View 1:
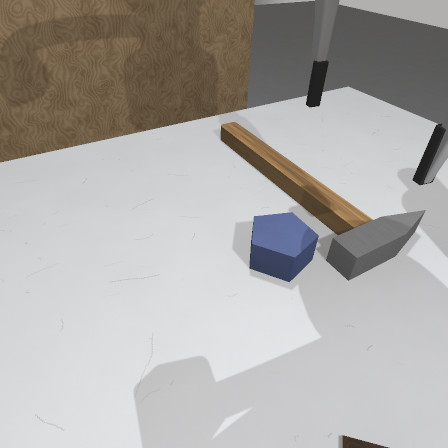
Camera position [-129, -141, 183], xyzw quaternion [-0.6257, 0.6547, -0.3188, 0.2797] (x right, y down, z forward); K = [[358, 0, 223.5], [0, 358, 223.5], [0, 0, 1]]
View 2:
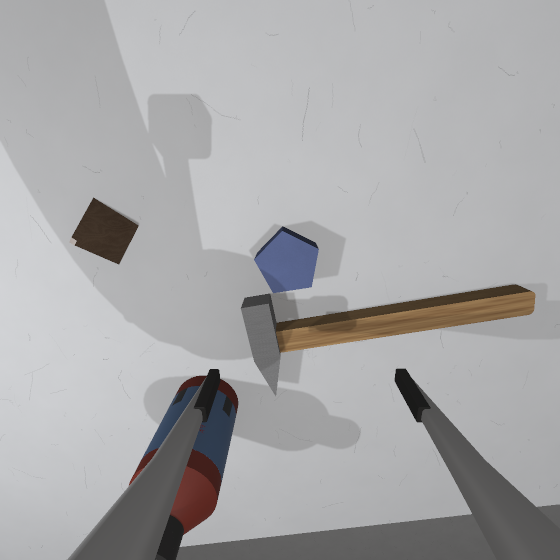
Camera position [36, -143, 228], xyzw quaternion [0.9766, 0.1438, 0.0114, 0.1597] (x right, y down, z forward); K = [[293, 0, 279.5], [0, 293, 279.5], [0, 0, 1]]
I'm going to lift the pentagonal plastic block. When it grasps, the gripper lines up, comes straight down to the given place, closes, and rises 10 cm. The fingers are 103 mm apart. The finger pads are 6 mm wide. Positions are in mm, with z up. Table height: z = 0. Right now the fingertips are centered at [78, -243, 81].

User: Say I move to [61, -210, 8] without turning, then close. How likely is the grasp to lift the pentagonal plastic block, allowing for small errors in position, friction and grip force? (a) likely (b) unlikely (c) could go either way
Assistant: a

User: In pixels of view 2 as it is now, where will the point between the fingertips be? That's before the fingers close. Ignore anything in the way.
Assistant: [293, 278]

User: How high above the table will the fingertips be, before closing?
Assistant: 8 mm
